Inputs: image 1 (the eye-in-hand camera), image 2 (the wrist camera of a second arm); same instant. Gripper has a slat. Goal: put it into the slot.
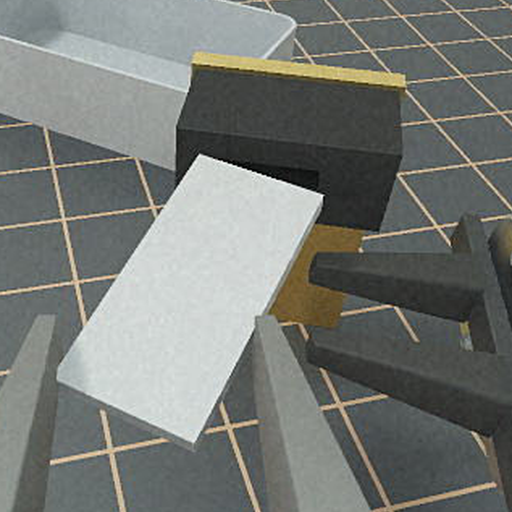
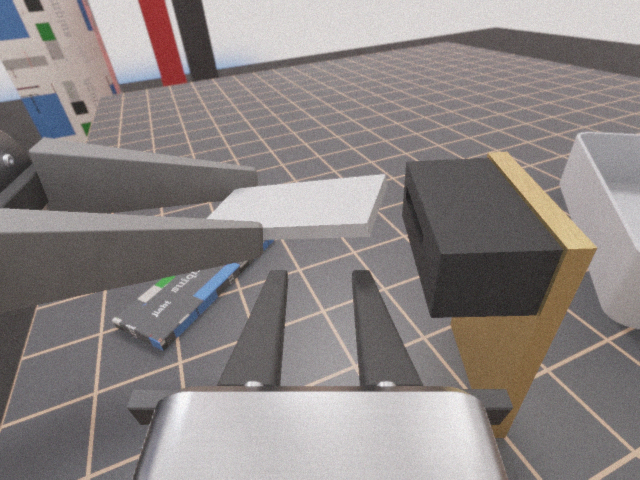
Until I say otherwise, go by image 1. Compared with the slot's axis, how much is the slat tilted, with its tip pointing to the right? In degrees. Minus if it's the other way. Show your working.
Tip at (259, 181)
50 mm back along its center line: (179, 318)
If it were straight, that would be at (237, 307)
The difference has a component of 56.9 px to the left
At about 4.15 px/mm, that's 56.9 / 4.15 = 13.7 mm
Its tail end leans asin(13.7 / 50) = 16° that way, so its tip points to the right
Answer: +16
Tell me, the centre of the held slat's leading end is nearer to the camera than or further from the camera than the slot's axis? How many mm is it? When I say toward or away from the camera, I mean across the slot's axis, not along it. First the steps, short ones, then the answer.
Image 1: tip at (259, 181), slot at (256, 172)
Image 2: tip at (378, 202), slot at (413, 215)
Let g be the gap along the axis, d the offset away from image 1's camera, and s the offset to the right in image 1
s ≈ 1.4 mm
In image 1 it looks 2.2 mm out along the axis: 0.57 g + 0.82 d = 2.2
In image 2 it looks 13.6 mm out along the axis: 0.98 g + 0.11 d - 0.15 s = 13.6
Solving: g = 15.0 mm, d = -7.7 mm
Answer: 7.7 mm nearer
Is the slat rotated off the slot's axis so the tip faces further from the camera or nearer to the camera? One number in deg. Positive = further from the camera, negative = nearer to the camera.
-13
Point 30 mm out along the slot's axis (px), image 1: (244, 235)
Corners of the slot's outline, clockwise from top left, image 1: (195, 155), (320, 171), (317, 189), (194, 174)
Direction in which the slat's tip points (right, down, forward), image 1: [0.45, -0.78, 0.43]
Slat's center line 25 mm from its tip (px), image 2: (320, 206)
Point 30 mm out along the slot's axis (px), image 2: (340, 217)
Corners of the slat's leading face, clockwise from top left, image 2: (385, 174), (387, 186), (369, 236), (366, 223)
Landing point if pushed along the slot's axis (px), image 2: (416, 201)
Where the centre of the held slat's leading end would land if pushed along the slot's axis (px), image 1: (265, 151)
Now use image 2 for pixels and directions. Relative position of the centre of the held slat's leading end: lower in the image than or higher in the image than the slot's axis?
Higher
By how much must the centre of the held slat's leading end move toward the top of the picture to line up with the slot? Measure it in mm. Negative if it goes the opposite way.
-5.5
